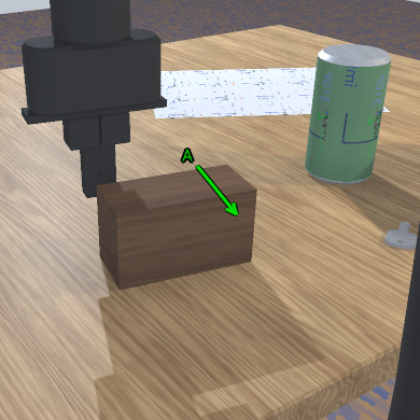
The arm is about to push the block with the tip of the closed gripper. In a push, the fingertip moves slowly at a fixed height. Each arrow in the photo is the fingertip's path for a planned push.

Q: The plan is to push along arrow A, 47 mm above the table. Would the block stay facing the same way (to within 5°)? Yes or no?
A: No

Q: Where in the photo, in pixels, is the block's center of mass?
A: (175, 224)

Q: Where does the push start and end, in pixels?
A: From (197, 167) to (235, 213)
